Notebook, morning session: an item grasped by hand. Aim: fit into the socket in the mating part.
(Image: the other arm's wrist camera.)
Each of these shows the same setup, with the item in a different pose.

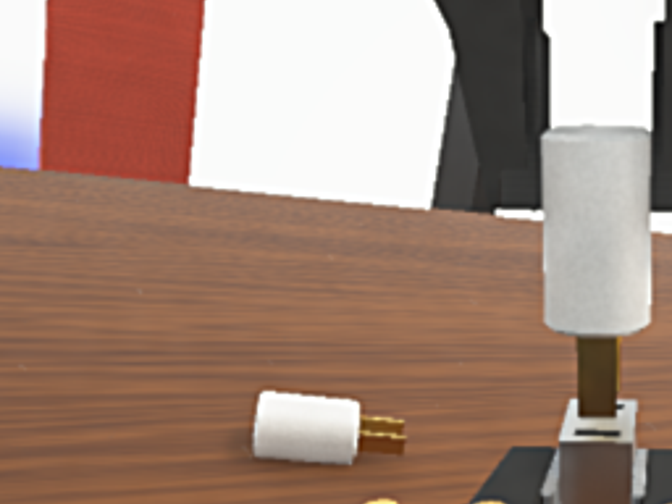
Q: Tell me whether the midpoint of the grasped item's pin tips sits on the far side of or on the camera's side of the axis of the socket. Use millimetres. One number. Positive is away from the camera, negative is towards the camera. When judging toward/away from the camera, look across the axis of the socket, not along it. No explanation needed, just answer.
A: 0.0
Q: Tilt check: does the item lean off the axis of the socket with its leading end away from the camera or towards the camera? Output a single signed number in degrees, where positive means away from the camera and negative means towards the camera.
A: 0
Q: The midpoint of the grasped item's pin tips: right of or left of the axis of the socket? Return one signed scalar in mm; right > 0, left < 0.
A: 0.0
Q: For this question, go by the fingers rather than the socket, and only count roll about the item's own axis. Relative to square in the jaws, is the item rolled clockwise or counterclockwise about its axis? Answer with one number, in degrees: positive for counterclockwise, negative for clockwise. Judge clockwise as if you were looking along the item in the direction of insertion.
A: 0
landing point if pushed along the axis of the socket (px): [600, 419]

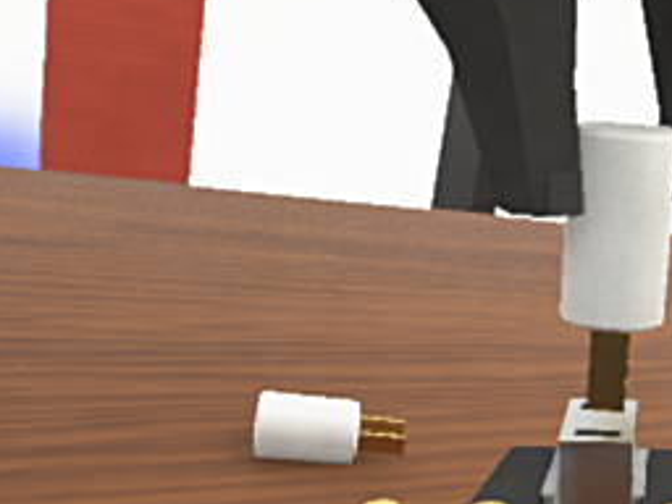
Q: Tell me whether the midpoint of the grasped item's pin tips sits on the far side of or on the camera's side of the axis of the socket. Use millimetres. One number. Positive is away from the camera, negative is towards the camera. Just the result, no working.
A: 1.8
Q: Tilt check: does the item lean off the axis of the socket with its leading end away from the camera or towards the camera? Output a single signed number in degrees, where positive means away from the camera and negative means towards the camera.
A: 0
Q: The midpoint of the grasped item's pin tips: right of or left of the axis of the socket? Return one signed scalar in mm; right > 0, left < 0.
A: 1.4
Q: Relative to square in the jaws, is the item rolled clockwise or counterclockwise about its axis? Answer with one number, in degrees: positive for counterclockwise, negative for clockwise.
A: -31
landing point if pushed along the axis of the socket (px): [607, 415]

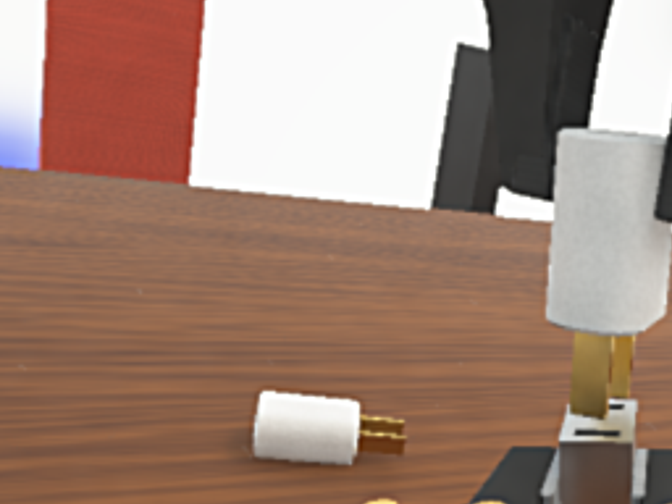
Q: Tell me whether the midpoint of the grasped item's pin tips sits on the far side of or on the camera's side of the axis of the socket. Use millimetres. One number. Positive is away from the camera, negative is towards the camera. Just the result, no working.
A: 0.2
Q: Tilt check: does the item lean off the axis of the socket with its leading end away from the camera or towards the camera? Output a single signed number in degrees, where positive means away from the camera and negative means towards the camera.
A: -2
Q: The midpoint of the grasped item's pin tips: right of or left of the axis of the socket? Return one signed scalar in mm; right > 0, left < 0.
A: 0.0
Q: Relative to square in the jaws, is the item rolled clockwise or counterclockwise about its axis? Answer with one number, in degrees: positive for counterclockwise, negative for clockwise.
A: 0
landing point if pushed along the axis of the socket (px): [600, 418]

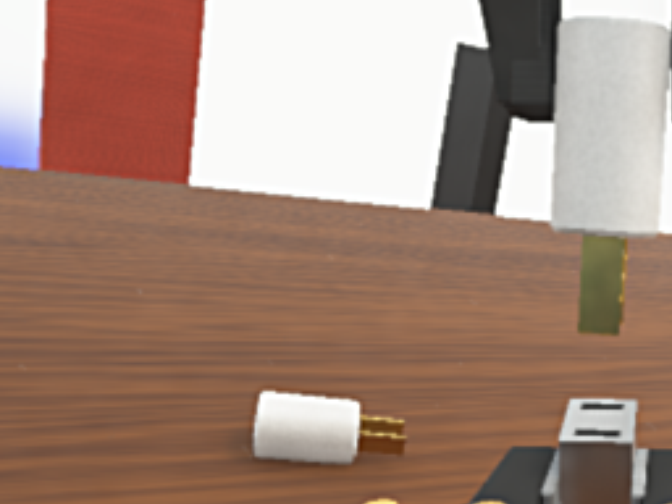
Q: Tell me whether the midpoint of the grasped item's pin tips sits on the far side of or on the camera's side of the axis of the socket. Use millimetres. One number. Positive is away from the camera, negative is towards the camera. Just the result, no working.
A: -6.8
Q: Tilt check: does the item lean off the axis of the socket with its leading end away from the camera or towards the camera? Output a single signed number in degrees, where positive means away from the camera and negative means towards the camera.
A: -8
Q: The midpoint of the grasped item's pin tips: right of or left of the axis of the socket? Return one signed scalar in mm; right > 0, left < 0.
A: 0.3
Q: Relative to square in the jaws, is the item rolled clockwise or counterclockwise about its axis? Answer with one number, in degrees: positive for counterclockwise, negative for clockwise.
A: 0
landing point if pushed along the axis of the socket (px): [601, 434]
